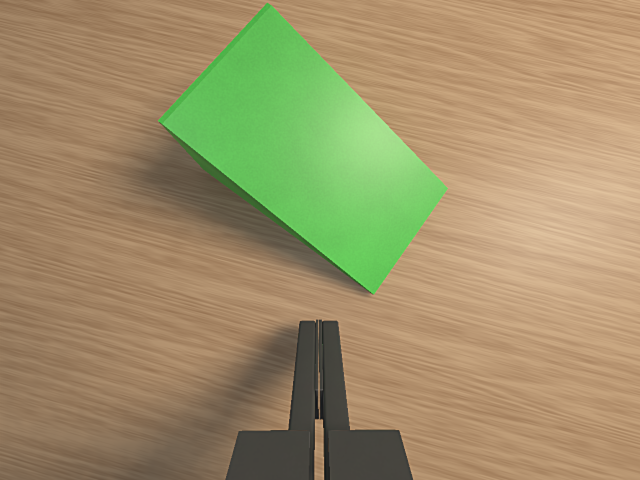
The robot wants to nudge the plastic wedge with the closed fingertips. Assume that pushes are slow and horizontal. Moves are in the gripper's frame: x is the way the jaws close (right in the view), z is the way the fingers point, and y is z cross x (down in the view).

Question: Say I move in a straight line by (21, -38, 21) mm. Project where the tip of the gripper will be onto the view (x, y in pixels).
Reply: (367, 225)

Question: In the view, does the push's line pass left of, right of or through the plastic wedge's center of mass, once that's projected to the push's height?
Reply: Right of it

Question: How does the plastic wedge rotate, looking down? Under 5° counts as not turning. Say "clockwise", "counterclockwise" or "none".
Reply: counterclockwise

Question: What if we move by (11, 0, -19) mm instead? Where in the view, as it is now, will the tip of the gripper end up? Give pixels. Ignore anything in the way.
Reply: (350, 364)
